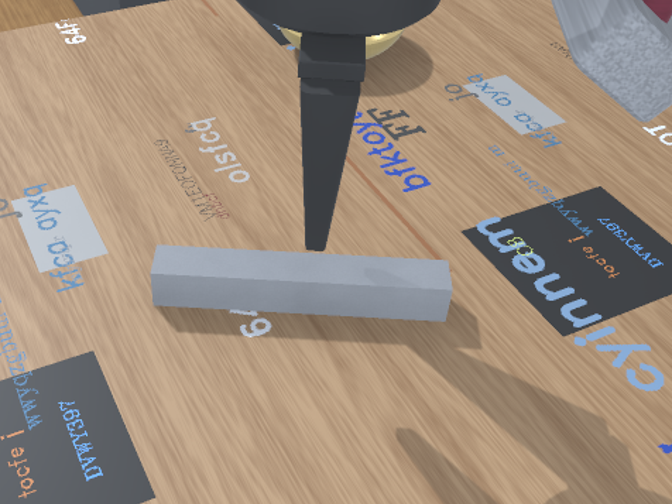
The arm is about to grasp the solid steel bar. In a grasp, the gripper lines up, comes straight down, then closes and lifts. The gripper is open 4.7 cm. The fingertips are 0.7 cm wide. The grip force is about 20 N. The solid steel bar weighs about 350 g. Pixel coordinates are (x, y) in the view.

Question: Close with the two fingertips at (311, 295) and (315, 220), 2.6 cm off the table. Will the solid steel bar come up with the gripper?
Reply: No.
